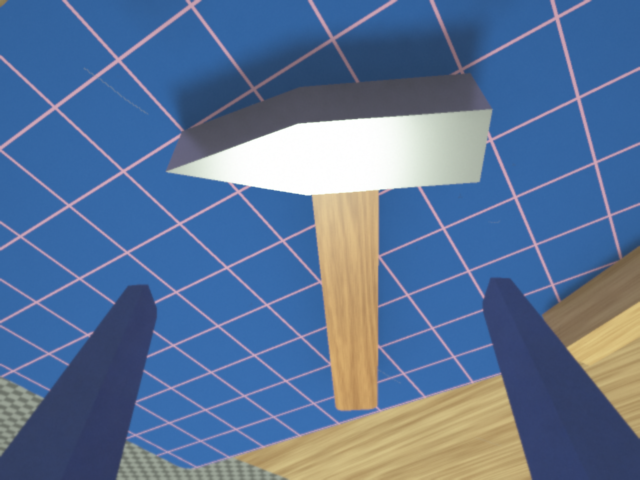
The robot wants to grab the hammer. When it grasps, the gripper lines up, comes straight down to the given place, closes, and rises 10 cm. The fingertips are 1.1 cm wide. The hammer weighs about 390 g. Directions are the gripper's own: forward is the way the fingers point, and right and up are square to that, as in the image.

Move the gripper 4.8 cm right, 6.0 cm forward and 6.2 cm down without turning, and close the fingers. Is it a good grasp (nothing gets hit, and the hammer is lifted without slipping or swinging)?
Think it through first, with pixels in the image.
Open fingertips: [340, 284] and [528, 281]
Their height above the table: 1.2 cm
Way in: a finger hits the hammer at [341, 303].
Answer: No

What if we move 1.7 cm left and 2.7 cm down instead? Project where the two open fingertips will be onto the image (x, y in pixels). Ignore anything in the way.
[112, 363] and [400, 357]

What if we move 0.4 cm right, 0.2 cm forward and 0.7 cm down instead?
[178, 311] and [494, 305]
